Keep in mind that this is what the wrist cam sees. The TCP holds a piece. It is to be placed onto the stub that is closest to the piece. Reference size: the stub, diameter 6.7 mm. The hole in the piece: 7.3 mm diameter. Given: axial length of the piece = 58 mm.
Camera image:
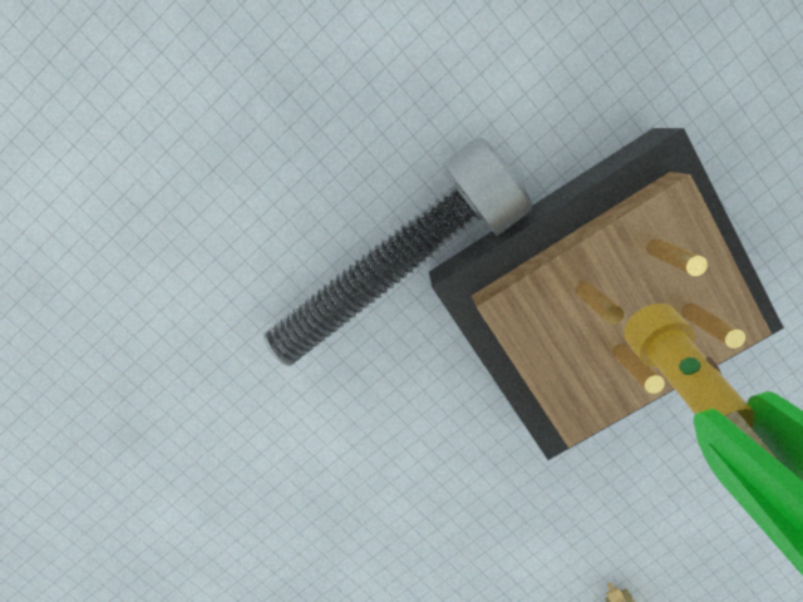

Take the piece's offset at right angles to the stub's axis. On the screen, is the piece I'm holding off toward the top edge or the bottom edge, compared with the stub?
top

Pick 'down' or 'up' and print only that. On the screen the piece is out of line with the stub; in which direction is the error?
up

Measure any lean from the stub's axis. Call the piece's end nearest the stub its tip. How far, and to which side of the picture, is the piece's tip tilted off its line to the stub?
9° to the left

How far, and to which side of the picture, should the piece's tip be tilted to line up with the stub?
9° to the right

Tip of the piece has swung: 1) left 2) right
1

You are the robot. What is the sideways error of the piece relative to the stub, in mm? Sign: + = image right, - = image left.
+6.8 mm

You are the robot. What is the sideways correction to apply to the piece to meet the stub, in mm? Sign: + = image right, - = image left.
-6.8 mm

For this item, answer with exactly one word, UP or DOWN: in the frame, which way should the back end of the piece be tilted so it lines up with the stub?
UP

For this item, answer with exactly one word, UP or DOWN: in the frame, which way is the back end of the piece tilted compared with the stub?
DOWN
